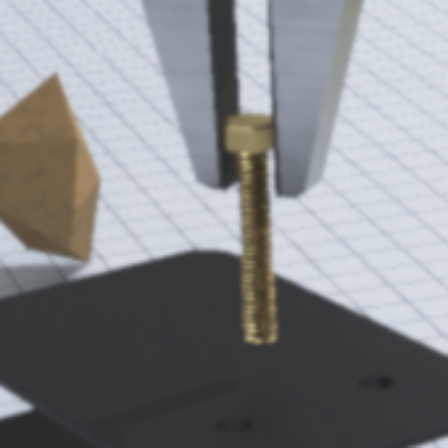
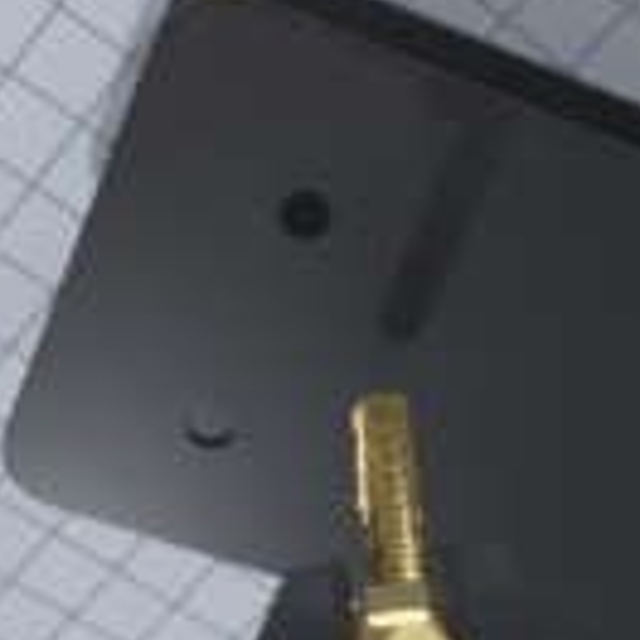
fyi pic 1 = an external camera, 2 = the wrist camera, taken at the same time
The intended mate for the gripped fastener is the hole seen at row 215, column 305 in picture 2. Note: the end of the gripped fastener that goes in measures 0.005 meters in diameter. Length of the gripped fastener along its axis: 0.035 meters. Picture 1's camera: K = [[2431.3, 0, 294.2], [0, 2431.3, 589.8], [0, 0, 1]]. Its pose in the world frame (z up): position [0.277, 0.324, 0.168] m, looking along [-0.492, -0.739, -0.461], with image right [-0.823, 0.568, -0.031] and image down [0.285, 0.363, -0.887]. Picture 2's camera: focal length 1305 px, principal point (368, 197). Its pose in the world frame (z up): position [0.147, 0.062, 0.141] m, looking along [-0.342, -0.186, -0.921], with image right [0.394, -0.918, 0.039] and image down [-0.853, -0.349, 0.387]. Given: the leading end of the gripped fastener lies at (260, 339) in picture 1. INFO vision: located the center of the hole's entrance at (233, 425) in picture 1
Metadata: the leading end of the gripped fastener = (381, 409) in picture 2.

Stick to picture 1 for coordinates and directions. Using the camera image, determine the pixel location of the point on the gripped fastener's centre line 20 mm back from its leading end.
(255, 215)

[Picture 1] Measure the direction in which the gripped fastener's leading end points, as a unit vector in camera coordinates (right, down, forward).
[0.03, 0.89, 0.46]

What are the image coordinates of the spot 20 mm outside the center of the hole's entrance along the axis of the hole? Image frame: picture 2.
(304, 310)

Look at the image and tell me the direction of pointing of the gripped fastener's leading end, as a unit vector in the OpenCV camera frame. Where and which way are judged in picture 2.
[-0.04, -0.39, 0.92]

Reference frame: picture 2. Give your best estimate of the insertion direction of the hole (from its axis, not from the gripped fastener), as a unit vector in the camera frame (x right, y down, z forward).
[-0.04, -0.39, 0.92]

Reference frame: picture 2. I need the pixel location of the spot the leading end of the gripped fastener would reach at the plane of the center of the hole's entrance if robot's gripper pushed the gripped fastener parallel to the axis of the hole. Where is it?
(378, 379)

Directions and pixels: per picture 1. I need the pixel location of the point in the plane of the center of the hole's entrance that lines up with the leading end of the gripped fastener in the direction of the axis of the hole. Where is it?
(261, 374)

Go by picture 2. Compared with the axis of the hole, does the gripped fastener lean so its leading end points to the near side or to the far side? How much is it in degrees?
0°

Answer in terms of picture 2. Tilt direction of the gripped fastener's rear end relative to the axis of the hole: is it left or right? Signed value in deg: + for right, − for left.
0

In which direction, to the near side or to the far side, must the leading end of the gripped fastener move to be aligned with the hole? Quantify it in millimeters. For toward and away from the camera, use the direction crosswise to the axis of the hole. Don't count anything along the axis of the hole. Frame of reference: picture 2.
near side, 19 mm

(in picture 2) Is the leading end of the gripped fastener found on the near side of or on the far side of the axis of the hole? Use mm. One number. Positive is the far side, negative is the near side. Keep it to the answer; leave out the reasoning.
19

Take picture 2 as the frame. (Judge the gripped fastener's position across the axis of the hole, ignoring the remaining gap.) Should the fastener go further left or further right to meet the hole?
left

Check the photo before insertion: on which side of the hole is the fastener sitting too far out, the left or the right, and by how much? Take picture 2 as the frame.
The right, 7 mm

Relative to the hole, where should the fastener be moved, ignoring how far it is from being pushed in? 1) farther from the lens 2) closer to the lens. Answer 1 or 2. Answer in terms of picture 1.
2

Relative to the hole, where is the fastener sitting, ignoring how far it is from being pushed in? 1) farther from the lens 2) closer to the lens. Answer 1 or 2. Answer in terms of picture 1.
1
